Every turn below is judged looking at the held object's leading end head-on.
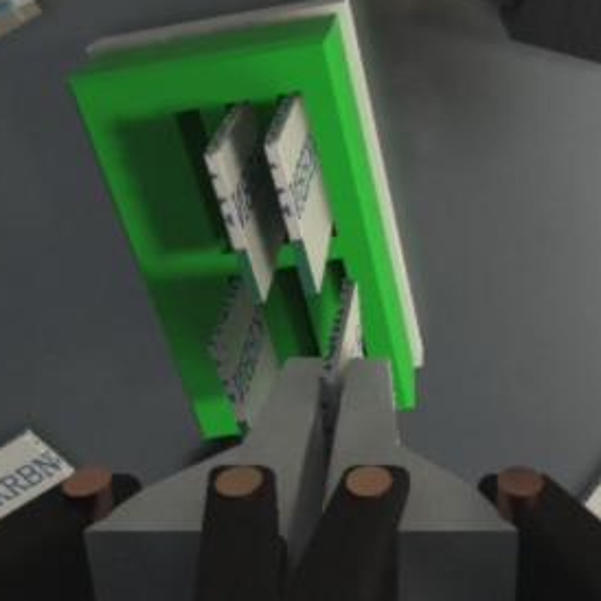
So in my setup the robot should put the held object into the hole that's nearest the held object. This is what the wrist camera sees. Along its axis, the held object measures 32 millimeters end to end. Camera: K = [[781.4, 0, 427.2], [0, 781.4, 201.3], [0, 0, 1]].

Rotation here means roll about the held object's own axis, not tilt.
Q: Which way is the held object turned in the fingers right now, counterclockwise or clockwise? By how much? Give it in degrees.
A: clockwise, 2 degrees
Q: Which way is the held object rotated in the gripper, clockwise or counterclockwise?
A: clockwise
